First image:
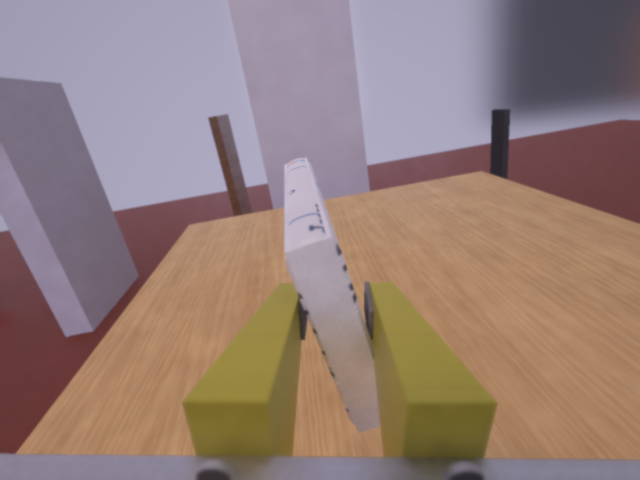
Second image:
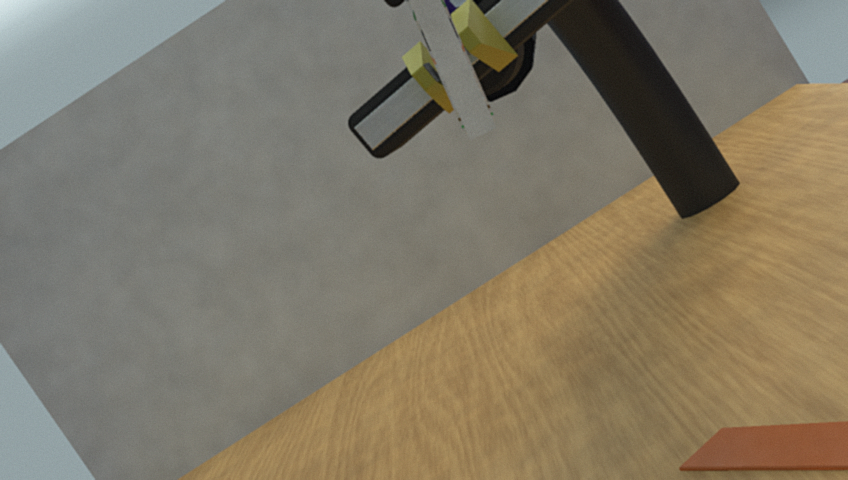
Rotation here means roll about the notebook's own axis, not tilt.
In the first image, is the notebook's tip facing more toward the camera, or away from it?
away

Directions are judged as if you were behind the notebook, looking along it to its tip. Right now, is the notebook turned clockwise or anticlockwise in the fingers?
anticlockwise
